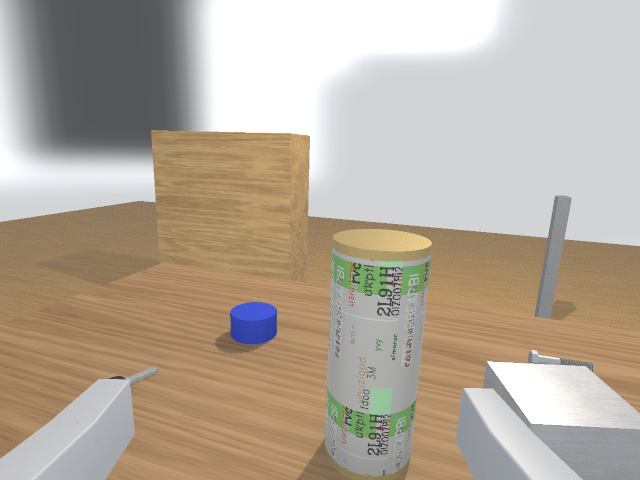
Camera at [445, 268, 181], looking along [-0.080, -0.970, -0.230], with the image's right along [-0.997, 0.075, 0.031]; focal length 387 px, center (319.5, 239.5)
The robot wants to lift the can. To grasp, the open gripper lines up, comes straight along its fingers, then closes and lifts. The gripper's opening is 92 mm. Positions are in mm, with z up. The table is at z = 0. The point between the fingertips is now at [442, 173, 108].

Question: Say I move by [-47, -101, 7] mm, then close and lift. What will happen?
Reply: It's held firmly, and lifts cleanly.

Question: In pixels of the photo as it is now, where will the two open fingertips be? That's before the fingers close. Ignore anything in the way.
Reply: [294, 272] and [464, 277]

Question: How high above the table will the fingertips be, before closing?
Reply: 115 mm
